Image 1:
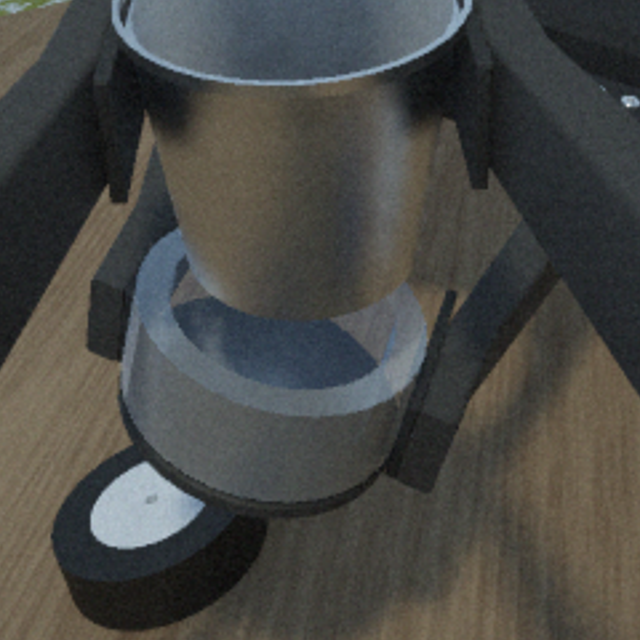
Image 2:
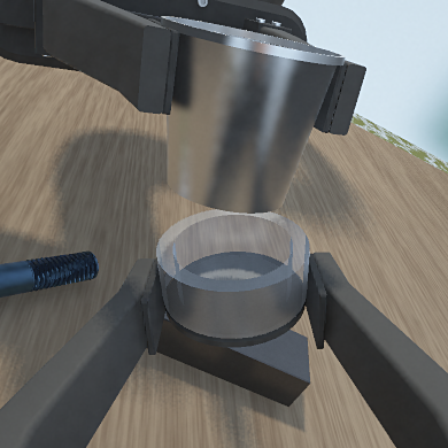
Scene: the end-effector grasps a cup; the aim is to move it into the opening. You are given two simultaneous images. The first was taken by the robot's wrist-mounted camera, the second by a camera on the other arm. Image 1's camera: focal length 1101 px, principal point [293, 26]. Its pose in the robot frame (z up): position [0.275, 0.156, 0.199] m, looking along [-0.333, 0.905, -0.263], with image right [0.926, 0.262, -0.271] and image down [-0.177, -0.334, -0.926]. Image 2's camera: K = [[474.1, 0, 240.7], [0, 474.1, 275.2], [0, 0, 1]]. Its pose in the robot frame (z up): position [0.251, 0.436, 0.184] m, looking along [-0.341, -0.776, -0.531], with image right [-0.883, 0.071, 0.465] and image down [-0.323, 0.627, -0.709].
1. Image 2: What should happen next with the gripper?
Swing the cup's rear end 13 degrees to the left and 7 degrees nearer to the camera, pivoting on its leading end. Move the cup 1.3 mm to the right and 4.9 mm nearer to the camera. Then guide it straight in.
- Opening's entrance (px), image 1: [283, 302]
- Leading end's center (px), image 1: [303, 238]
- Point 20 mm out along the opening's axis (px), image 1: [308, 207]
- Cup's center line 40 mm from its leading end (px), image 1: [292, 14]
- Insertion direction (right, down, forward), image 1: [-0.20, 0.88, 0.43]
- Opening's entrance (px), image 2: [232, 244]
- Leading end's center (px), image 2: [226, 188]
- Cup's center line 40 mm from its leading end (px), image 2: [252, 50]
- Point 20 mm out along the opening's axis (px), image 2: [230, 188]
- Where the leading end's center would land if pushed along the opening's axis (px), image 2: [228, 236]
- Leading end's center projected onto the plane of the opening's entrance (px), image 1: [281, 322]
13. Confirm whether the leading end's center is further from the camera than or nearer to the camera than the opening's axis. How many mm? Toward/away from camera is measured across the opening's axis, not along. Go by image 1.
Nearer, 5.0 mm
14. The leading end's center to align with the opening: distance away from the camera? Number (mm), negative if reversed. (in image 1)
+5.0
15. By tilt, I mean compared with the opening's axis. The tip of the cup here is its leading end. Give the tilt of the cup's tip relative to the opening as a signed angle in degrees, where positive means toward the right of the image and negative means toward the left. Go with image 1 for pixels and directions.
+14°
